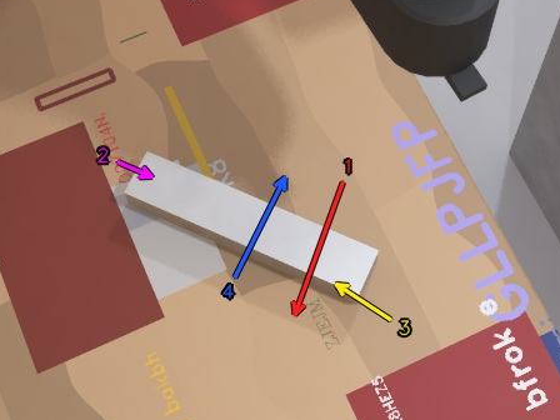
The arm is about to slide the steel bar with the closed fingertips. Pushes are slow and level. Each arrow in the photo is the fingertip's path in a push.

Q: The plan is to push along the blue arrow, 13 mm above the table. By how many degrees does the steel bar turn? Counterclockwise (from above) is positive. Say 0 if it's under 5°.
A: 34
